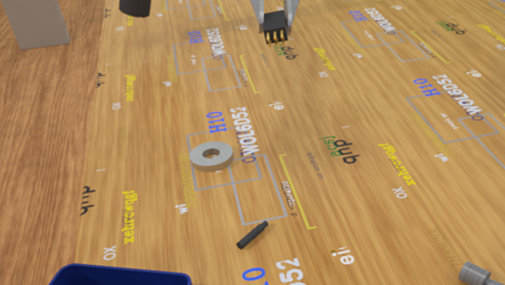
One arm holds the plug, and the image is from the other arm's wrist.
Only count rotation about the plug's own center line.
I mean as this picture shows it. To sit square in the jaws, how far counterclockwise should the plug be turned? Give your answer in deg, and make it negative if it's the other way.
-17
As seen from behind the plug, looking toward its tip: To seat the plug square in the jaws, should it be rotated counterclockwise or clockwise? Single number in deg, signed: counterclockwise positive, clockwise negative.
17
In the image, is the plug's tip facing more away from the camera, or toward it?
toward
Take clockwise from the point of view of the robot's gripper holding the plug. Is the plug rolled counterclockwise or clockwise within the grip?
clockwise
